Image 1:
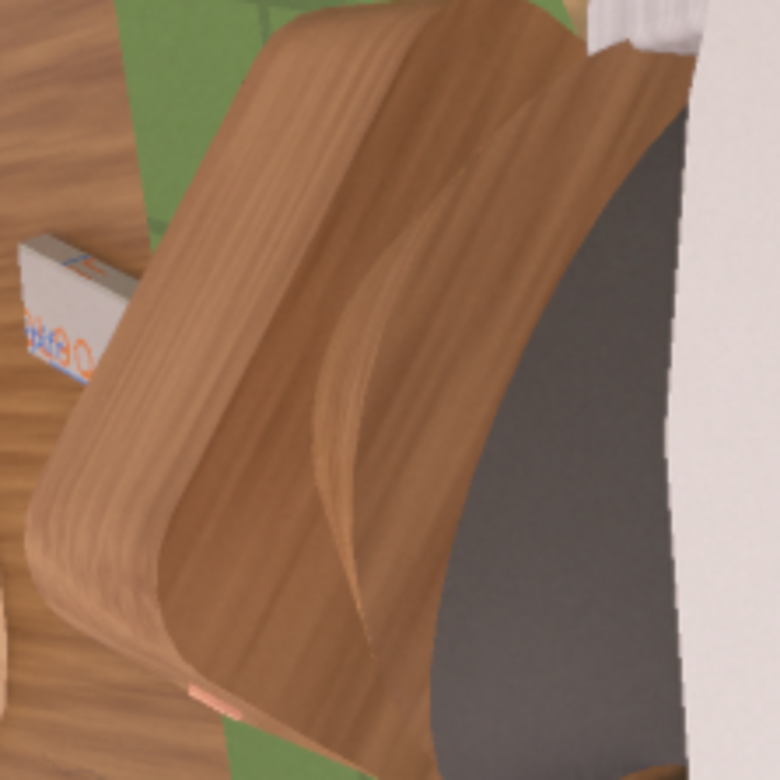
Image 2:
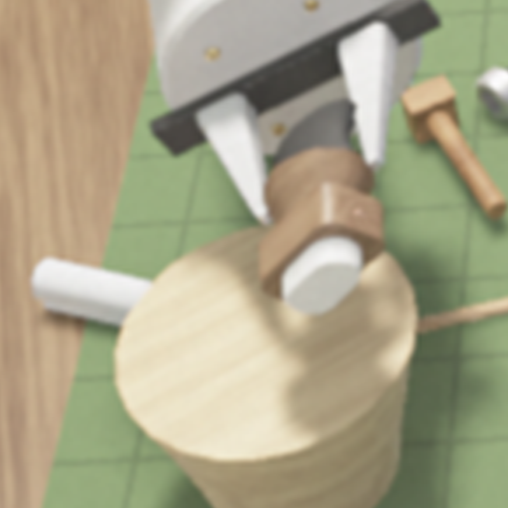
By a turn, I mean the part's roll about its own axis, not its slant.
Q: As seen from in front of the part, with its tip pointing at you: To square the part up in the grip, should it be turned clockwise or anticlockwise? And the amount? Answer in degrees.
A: 27.7 deg clockwise
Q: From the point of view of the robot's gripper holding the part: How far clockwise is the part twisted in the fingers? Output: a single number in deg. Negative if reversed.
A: 27.7
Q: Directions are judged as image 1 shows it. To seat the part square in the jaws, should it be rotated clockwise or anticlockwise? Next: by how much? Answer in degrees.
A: 27.7 deg anticlockwise
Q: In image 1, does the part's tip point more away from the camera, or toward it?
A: Away
